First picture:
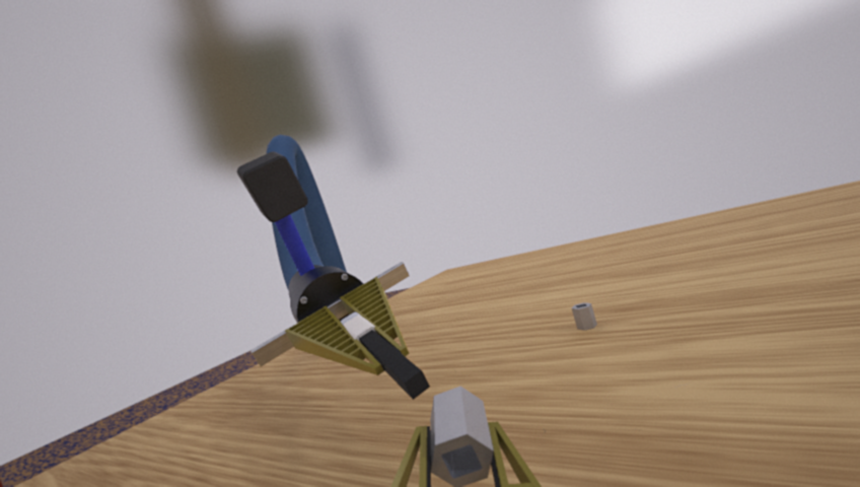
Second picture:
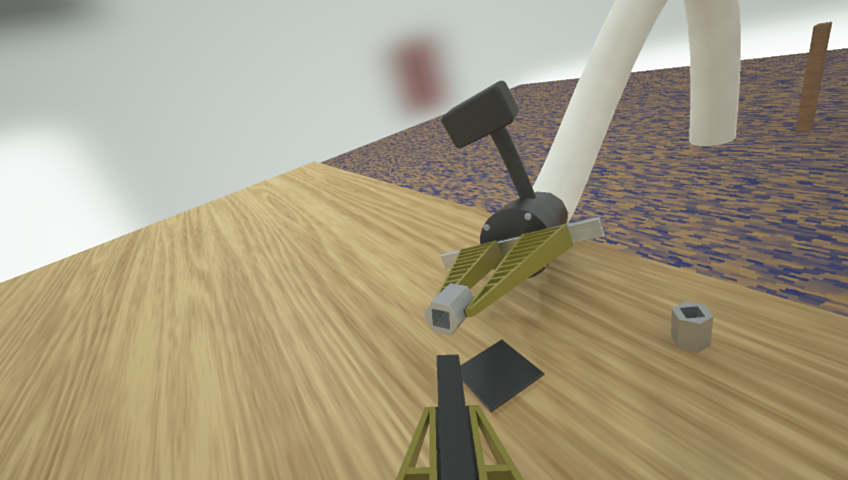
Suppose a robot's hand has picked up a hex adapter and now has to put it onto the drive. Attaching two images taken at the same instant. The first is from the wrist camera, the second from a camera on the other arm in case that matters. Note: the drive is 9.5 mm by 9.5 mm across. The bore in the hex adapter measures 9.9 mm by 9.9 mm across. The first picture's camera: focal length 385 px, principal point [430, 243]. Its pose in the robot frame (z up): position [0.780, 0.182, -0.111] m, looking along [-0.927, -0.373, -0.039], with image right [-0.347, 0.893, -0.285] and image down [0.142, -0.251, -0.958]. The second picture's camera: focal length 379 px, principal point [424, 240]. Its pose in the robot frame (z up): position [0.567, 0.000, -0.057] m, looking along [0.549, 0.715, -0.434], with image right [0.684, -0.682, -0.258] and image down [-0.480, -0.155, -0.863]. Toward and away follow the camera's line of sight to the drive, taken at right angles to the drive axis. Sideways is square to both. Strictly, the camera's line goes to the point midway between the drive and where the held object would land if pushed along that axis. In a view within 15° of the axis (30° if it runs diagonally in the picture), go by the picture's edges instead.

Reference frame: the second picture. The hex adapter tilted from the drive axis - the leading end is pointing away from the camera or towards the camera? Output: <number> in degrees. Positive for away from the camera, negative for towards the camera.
+1
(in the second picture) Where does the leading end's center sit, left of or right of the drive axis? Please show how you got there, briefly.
Leading end at [440, 319], drive at [448, 364]
Gap along the axis ≈ 32.4 mm
Pushed straight on, it lands at [443, 357]
Its miss has a component of 4.1 px left
Scale that way ≈ 2.38 px/mm
Offset = 4.1 / 2.38 = 1.7 mm
Answer: Left
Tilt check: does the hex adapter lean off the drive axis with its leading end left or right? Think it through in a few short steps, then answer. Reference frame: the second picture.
Leading end at [440, 319]
20 mm back along its center line: [457, 301]
If it were straight, that would be at [439, 301]
The difference has a component of 17.7 px right
At about 1.83 px/mm, that's 17.7 / 1.83 = 9.7 mm
Its back end leans asin(9.7 / 20) = 29° that way, so its leading end points left
Answer: Left
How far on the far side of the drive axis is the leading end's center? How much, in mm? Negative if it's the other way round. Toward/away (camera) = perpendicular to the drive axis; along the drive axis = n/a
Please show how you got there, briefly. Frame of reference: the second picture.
The second picture: leading end at [440, 319], drive at [448, 364]
The first picture: leading end at [456, 409], drive at [417, 385]
Let g be the gap along the axis, d the offset away from the second picture's camera, and s the offset to the right in the second picture
s ≈ -1.7 mm
In the second picture it looks 21.8 mm out along the axis: 0.58 g - 0.82 d - 0.01 s = 21.8
In the first picture it looks 16.1 mm out along the axis: 0.57 g + 0.78 d - 0.26 s = 16.1
Solving: g = 32.4 mm, d = -3.6 mm
Answer: -3.6
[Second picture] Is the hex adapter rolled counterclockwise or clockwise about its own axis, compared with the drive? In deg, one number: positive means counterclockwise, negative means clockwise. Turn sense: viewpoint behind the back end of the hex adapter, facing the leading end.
-1
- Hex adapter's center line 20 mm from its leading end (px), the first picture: [461, 454]
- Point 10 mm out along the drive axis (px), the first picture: [427, 394]
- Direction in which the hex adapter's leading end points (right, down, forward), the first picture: [-0.01, -0.27, 0.96]
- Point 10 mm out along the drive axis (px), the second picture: [446, 350]
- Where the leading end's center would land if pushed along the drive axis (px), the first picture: [417, 375]
